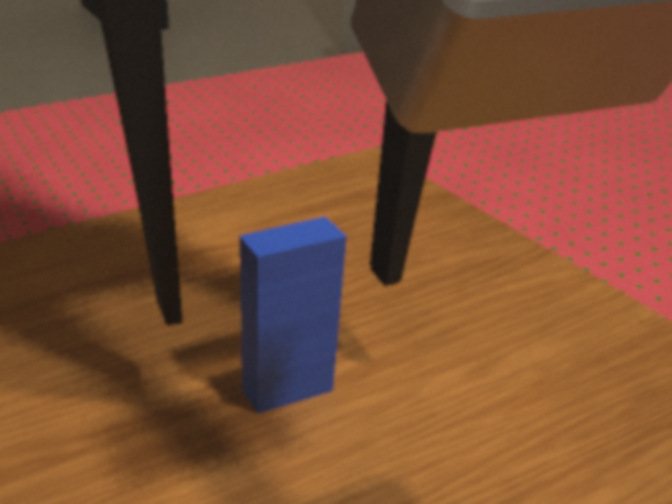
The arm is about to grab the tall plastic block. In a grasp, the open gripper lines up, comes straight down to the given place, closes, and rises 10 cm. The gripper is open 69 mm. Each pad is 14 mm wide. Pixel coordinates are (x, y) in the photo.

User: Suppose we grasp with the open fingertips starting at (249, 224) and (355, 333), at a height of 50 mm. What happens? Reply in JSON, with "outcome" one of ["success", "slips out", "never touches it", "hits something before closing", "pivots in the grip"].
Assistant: {"outcome": "success"}
